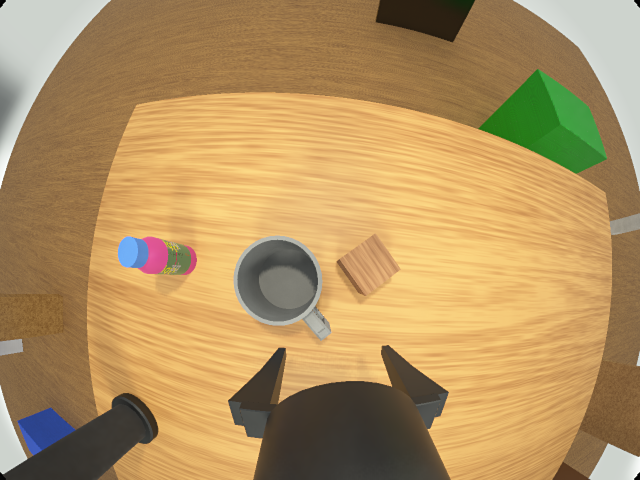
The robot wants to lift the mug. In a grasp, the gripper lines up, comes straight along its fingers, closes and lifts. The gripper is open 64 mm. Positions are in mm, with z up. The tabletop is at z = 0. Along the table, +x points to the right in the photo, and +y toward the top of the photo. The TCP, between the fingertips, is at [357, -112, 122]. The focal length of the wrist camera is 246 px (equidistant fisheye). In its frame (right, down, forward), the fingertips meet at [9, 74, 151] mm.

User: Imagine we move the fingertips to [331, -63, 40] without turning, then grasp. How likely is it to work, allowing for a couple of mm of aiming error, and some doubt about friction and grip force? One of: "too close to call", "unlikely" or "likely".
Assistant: likely

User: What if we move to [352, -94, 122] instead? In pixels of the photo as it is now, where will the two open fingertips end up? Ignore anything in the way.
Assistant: [277, 324] and [374, 323]

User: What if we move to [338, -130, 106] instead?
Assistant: [264, 365] and [349, 366]
